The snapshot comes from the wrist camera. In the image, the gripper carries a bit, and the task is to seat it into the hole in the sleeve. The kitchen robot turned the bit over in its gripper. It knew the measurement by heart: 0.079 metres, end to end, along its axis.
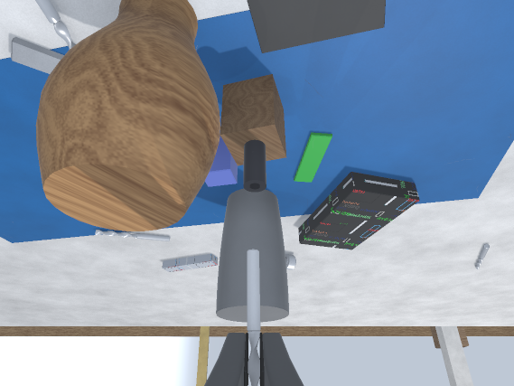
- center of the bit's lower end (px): (253, 250)
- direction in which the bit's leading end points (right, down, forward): [-0.01, -0.93, 0.38]
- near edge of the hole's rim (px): (254, 183)
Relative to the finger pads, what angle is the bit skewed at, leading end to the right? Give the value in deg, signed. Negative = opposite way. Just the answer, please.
-1
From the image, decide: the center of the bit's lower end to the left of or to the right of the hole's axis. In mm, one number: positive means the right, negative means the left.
-1.0
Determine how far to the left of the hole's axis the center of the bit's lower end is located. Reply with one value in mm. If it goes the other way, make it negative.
1.0
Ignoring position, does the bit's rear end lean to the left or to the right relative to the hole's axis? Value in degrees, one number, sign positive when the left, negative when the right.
-1
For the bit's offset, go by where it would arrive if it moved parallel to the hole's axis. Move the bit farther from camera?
Yes
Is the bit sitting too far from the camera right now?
No
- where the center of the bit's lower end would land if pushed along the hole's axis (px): (253, 181)
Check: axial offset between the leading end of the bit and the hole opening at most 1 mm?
no
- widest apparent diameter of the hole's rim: 11 px
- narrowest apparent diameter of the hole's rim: 6 px
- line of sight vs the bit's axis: 78 degrees
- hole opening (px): (254, 186)
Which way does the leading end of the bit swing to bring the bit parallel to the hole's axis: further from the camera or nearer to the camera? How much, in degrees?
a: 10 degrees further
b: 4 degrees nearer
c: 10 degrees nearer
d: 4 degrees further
a
